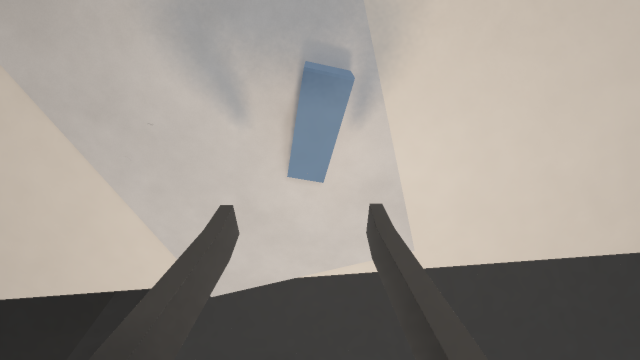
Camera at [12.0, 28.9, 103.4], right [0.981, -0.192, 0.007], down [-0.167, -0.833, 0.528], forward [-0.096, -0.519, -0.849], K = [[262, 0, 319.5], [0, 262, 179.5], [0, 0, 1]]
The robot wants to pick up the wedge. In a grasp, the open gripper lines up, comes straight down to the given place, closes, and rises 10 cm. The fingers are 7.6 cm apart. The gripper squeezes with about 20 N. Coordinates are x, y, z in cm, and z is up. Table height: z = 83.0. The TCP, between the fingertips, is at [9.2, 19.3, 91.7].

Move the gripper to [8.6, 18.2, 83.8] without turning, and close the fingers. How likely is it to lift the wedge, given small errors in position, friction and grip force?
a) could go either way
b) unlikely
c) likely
b

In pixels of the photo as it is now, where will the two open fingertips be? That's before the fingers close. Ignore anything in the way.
[259, 170] and [347, 169]

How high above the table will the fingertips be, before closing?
0.8 cm
